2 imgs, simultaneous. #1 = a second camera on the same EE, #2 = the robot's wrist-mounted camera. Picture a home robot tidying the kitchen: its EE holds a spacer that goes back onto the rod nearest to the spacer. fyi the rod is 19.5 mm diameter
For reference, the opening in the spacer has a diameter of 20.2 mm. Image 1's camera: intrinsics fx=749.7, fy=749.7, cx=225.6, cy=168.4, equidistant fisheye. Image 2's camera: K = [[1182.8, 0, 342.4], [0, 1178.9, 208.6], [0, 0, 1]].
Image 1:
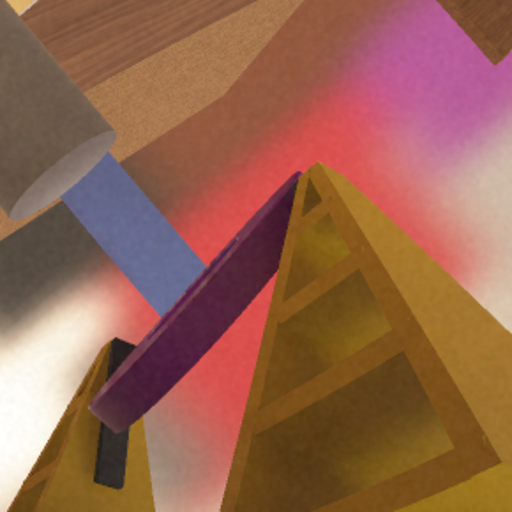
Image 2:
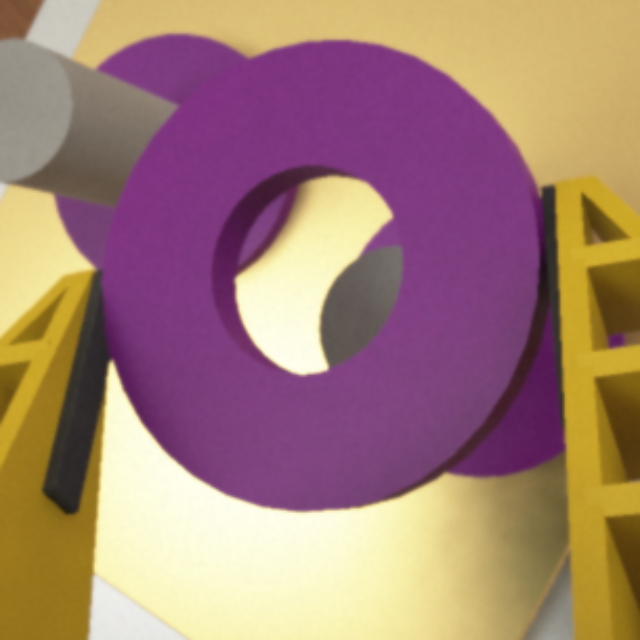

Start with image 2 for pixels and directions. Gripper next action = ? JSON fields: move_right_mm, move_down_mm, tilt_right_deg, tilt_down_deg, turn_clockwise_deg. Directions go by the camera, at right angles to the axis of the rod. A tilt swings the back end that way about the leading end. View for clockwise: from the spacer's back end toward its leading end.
{"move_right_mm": 1.0, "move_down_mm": 5.1, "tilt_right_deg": 6, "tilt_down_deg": 5, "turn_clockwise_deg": 0}
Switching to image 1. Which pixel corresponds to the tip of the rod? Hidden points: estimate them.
(63, 176)
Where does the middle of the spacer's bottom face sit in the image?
(192, 288)
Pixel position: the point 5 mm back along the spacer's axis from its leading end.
(218, 311)
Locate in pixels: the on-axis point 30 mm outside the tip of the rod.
(201, 339)
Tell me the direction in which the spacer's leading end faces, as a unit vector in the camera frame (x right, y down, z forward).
[-0.75, -0.66, 0.04]
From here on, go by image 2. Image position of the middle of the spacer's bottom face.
(326, 275)
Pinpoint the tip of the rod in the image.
(396, 328)
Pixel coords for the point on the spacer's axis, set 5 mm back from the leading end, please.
(305, 267)
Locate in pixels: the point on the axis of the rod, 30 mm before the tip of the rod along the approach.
(316, 325)
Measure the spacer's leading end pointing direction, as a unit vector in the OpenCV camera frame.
[0.39, 0.19, 0.90]
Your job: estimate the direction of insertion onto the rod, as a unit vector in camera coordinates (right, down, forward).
[0.29, 0.10, 0.95]
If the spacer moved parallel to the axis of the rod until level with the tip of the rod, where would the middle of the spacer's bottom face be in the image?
(388, 285)
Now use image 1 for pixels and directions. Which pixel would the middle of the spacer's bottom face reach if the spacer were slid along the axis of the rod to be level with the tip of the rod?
(87, 163)
